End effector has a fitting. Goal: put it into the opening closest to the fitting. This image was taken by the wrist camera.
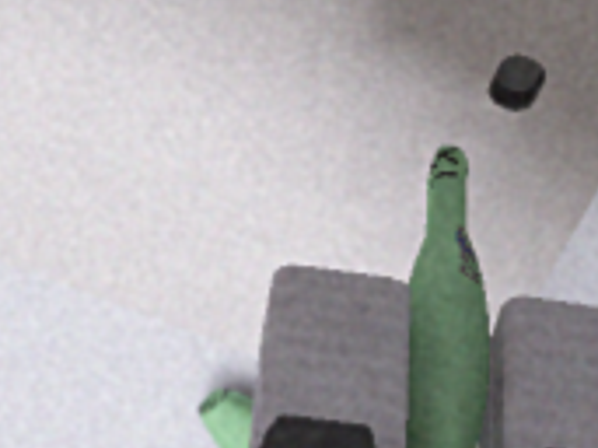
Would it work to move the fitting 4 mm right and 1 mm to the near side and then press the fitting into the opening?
Not yet. Tilt the fitting's tail end 9.9 deg left, pivoting on its tip. Roll it 7.4 deg clockwise, as seen from its tail end. Then make that move, and guide it straight in.
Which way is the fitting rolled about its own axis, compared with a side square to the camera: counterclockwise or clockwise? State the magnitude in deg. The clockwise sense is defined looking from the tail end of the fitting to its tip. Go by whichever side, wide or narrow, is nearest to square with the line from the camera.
10.3 deg clockwise
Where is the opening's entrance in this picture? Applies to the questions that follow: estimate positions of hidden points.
(516, 83)
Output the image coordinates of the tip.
(447, 161)
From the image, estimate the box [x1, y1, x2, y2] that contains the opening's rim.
[491, 57, 542, 108]
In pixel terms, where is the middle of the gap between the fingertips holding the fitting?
(446, 327)
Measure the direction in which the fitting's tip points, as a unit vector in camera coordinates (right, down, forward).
[0.03, -0.73, 0.69]
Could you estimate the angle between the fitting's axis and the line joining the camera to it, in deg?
45.9
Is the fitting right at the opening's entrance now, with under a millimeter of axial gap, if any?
no
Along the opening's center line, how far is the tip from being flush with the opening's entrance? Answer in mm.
11 mm
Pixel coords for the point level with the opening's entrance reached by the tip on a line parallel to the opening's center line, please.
(469, 79)
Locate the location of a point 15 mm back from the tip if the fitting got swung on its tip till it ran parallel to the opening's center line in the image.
(412, 291)
